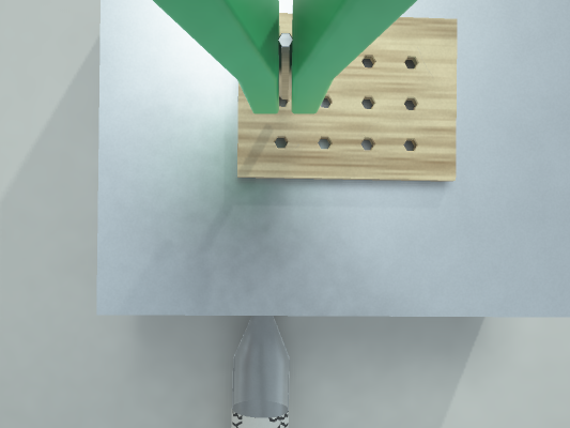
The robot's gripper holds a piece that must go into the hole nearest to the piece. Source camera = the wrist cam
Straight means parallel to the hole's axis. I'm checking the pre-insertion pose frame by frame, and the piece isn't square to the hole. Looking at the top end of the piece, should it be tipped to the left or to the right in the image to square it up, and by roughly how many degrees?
To the right, about 6°
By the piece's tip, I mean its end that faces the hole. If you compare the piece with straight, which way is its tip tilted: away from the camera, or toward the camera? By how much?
Away from the camera, 2 degrees
